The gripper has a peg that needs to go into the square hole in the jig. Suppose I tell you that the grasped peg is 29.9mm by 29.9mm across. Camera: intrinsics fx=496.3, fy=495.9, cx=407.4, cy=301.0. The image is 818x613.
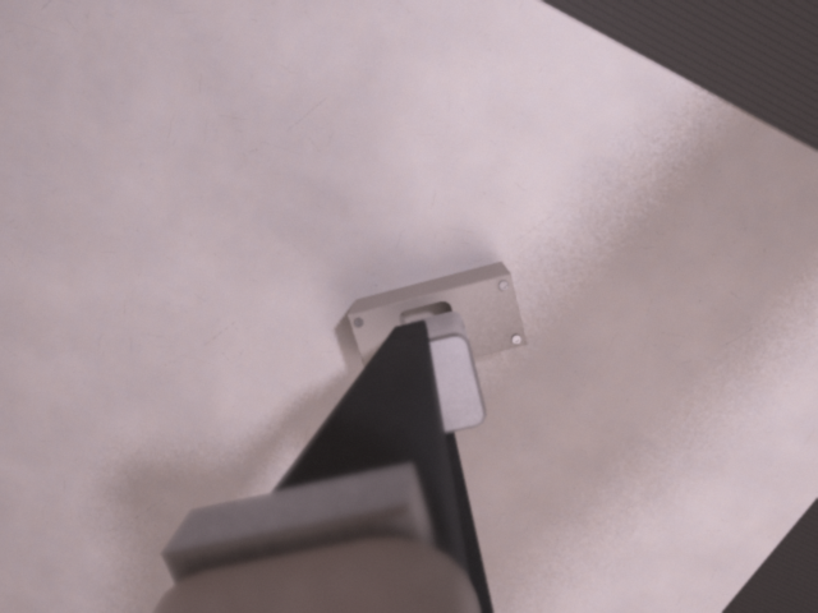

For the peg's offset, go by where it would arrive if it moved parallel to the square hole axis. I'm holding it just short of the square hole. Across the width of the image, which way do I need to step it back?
To the left.
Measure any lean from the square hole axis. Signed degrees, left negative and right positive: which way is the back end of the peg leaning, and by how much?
-2°
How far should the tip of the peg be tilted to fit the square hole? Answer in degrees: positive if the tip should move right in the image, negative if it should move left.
-2°
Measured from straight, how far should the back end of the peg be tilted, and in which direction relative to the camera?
13°, away from the camera
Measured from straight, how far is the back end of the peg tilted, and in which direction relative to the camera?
13°, toward the camera
